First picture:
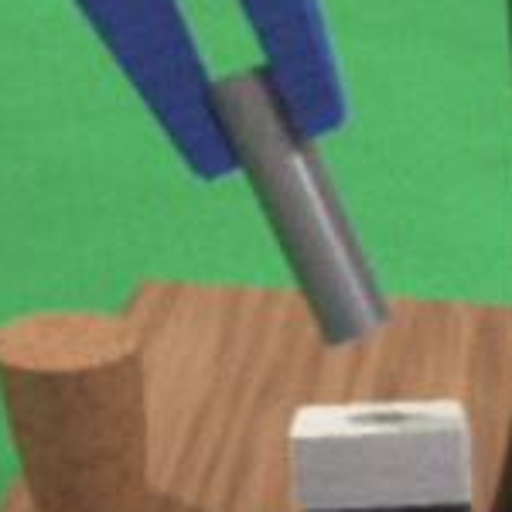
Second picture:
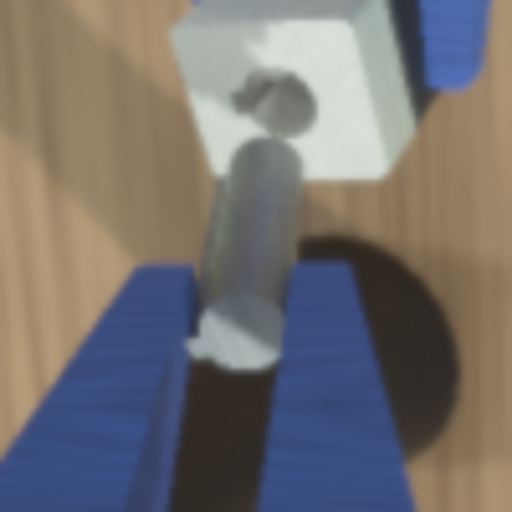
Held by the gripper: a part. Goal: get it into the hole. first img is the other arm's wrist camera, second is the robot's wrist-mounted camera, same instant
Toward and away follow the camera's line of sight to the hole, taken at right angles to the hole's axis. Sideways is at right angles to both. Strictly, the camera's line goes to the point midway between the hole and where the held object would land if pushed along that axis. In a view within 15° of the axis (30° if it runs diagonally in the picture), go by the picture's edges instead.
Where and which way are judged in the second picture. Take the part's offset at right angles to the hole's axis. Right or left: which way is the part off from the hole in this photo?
It's off to the right.
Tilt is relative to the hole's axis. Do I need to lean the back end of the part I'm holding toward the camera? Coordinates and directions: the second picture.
No.
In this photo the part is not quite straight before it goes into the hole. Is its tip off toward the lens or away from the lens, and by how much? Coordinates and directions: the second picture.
Away from the lens, 17.1°
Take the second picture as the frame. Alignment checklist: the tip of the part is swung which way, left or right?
left
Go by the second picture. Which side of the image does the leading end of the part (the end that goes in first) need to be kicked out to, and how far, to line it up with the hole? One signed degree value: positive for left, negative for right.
-12.4°
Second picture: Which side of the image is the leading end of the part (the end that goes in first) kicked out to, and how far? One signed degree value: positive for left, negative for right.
12.4°
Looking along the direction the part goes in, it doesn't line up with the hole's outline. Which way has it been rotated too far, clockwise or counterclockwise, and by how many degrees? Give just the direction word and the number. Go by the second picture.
counterclockwise 9.4
